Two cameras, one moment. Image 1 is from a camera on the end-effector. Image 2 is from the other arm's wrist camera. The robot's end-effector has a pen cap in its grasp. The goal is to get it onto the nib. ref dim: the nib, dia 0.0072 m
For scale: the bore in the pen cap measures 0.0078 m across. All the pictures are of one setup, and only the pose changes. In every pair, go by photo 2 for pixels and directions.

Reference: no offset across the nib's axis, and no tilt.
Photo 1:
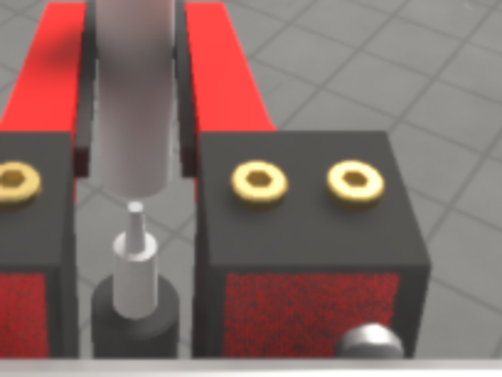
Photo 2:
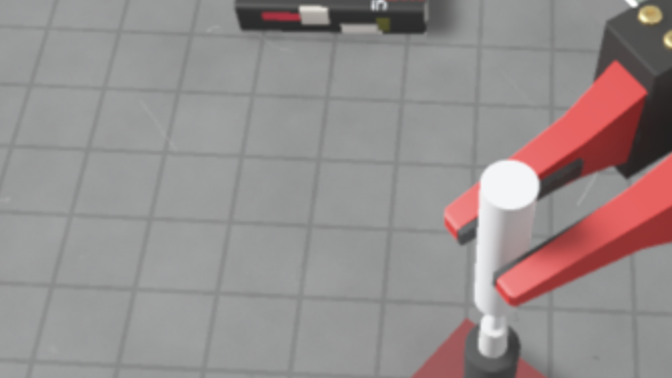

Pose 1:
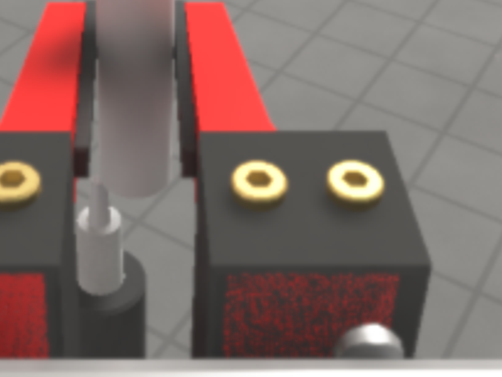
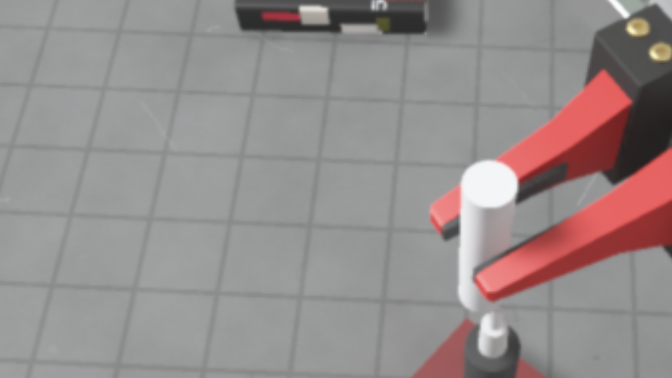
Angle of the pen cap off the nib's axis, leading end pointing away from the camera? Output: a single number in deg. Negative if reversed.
-0.1
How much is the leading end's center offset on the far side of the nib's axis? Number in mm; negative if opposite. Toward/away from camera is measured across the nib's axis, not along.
3.9
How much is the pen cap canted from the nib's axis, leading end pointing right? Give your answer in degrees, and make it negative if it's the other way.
-0.1
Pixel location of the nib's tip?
[496, 309]

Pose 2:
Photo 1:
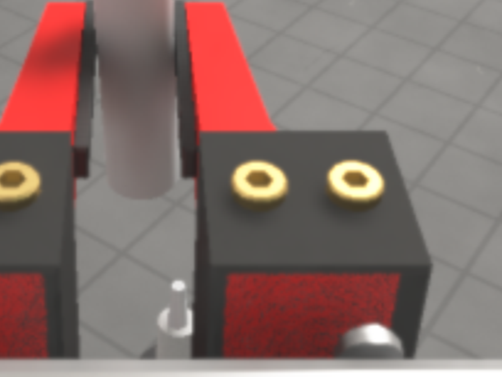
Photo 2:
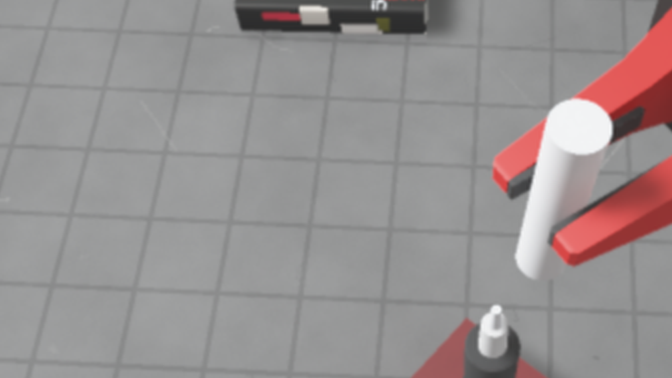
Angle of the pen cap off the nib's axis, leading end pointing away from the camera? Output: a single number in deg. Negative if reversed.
1.1
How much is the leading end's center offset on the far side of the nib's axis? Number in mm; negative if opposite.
-0.4
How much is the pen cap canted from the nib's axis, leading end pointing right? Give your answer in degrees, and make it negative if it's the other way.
-2.7
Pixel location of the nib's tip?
[496, 309]
